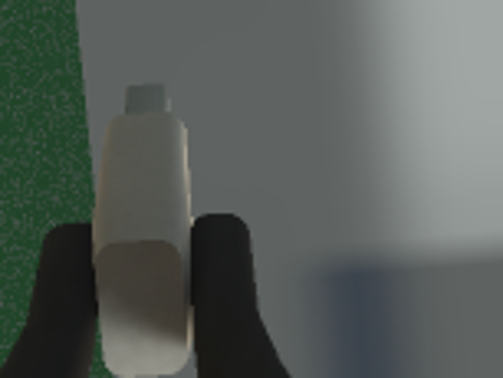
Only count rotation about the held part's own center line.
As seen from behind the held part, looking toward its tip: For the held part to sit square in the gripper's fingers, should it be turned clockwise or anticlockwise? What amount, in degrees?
0 degrees
